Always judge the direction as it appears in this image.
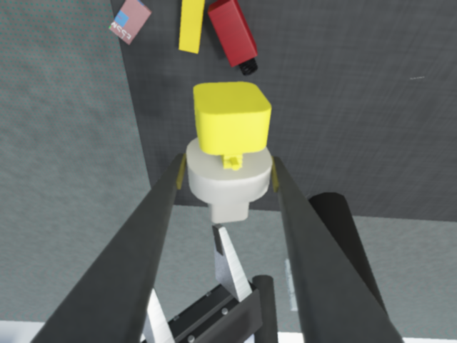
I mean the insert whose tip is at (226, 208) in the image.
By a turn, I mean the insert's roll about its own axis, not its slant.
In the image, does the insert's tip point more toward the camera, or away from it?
away

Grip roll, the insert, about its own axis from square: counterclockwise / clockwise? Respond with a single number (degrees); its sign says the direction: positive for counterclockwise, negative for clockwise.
11.0

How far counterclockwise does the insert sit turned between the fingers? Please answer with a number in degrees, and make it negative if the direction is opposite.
11.0
